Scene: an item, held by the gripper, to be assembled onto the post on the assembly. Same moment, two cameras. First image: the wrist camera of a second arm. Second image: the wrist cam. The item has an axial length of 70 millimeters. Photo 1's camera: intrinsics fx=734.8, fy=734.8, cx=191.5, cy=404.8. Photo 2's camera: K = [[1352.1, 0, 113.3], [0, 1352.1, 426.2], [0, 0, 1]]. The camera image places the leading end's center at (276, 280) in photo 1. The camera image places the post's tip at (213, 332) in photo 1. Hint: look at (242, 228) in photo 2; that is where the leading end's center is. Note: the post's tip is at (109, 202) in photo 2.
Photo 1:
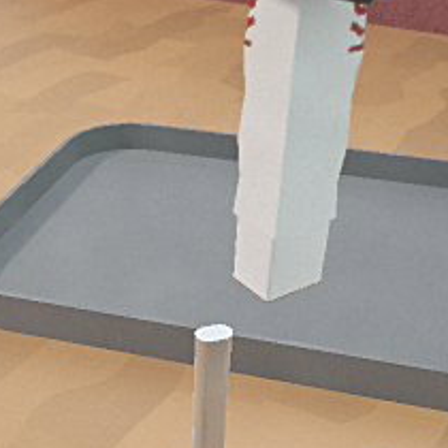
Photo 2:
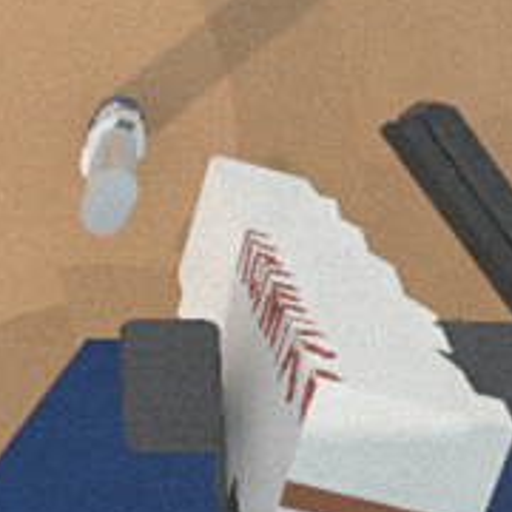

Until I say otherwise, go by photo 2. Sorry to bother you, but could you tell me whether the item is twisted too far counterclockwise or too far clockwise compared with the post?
Counterclockwise

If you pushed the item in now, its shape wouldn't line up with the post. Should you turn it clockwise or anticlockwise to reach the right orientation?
Turn it clockwise.

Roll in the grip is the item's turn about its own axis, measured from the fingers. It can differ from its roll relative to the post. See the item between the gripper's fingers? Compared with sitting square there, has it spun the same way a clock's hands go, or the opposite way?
It has spun the same way as a clock's hands, by 14.4°.

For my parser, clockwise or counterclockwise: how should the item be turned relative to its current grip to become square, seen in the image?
counterclockwise

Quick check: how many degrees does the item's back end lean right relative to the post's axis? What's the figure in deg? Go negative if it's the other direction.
0.8

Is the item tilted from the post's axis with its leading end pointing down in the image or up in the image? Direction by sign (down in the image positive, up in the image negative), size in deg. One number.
-0.9

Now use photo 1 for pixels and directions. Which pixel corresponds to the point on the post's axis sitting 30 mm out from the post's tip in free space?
(221, 189)

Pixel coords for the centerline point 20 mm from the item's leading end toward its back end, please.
(289, 171)

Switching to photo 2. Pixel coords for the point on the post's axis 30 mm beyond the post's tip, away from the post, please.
(104, 259)

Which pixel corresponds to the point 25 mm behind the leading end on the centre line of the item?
(271, 291)

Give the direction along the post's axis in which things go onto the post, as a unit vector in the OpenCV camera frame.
[0.01, -0.32, 0.95]

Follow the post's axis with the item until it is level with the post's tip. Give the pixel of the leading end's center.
(229, 199)

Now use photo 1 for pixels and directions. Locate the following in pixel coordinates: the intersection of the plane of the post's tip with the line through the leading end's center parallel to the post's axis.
(268, 358)
